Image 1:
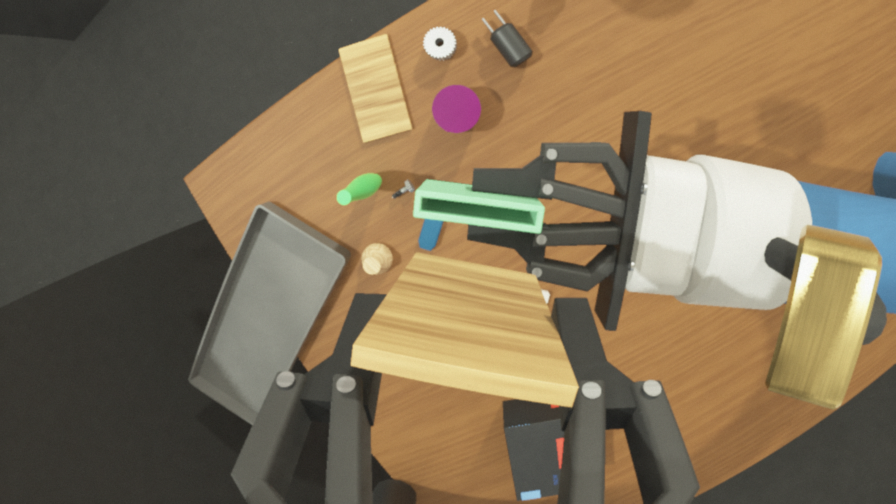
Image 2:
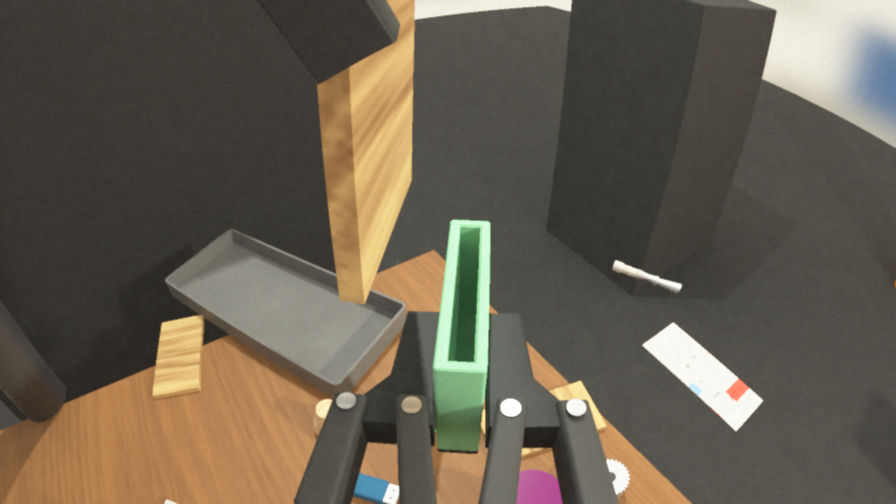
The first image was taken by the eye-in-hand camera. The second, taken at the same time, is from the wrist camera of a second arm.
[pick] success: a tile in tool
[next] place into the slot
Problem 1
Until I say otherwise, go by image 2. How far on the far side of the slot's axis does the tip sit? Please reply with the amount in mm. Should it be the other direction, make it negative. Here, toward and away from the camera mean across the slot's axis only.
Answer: 1.8
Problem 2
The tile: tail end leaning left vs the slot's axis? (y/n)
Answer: no
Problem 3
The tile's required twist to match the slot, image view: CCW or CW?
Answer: CCW
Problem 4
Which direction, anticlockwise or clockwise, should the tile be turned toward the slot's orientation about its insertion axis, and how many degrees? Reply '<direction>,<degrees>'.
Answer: anticlockwise,3.2
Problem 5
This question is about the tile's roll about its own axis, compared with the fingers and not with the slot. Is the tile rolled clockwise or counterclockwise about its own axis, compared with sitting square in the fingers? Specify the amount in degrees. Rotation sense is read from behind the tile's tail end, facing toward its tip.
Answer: 9.8° clockwise
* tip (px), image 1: (474, 269)
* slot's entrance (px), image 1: (478, 211)
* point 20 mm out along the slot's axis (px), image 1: (478, 221)
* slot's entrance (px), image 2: (466, 283)
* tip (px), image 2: (381, 231)
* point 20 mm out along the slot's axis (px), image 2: (467, 217)
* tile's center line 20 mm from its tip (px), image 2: (378, 152)
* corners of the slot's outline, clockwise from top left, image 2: (459, 225), (480, 226), (474, 361), (446, 359)
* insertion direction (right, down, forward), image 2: [0.01, 0.77, 0.64]
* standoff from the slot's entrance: 15.8 mm
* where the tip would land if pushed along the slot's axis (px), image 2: (387, 282)
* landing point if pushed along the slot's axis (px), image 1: (475, 258)
